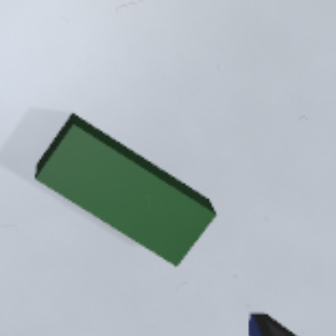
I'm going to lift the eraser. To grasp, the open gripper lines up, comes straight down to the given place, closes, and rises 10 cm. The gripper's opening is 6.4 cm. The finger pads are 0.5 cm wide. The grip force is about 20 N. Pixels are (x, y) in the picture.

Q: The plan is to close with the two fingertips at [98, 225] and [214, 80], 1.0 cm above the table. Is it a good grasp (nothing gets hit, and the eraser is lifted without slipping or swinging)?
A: Yes
